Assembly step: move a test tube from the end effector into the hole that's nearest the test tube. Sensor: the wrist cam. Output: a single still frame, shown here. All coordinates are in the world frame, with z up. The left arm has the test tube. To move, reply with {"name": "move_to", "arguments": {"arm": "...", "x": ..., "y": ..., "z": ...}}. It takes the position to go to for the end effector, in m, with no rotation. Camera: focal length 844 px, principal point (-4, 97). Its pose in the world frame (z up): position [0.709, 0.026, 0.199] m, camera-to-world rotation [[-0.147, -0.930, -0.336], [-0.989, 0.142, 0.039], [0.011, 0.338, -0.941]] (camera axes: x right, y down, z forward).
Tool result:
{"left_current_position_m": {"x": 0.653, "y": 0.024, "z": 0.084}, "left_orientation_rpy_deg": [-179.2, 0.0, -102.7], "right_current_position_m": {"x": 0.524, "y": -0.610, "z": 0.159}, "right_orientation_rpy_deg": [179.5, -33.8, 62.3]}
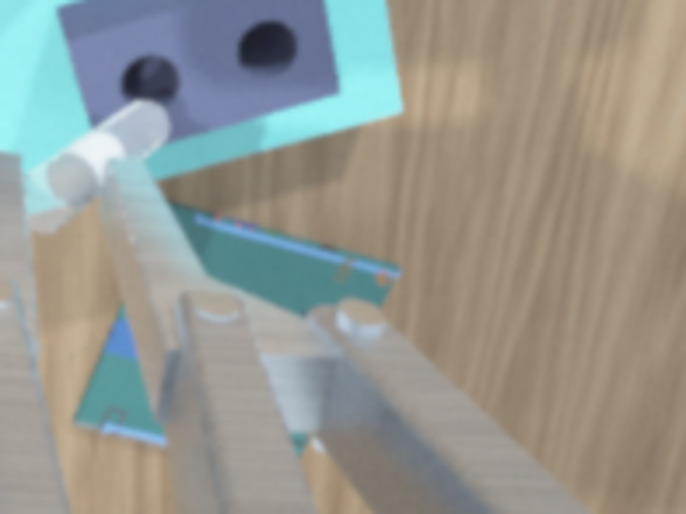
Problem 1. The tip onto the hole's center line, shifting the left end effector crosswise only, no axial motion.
{"name": "move_to", "arguments": {"arm": "left", "x": 0.655, "y": 0.021, "z": 0.084}}
